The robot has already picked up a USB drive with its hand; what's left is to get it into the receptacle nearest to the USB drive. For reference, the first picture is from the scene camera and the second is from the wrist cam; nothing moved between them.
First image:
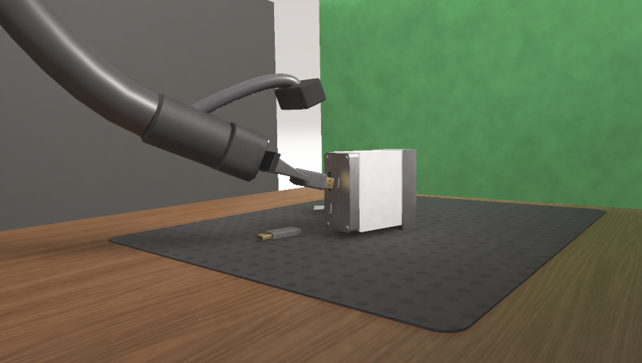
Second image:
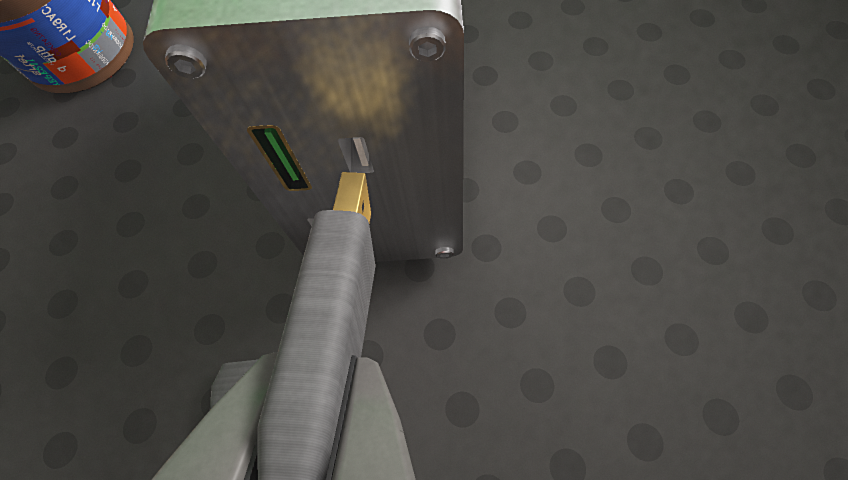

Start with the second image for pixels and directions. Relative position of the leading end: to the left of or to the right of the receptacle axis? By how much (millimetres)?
0.2 mm right
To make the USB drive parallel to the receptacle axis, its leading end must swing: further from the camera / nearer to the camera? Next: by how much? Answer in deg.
12.0° nearer
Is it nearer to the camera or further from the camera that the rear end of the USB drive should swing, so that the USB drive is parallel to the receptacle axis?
further
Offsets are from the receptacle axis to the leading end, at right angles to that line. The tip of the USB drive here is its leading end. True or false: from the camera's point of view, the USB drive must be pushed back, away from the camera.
False
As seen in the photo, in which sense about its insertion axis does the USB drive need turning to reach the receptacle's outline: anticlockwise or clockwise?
anticlockwise
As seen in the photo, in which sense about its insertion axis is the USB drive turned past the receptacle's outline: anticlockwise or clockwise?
clockwise
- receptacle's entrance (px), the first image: (337, 182)
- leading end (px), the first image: (332, 183)
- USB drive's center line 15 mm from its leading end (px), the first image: (321, 181)
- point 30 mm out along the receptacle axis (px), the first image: (316, 184)
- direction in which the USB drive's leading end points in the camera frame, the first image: [0.84, 0.17, 0.52]
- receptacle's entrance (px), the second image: (356, 156)
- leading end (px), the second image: (357, 193)
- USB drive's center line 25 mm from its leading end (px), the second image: (334, 303)
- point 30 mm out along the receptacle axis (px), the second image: (354, 298)
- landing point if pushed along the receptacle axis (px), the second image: (357, 159)
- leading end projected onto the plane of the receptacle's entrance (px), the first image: (337, 183)
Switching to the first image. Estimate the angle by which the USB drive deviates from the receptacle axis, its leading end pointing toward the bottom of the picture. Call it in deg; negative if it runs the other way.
13.9
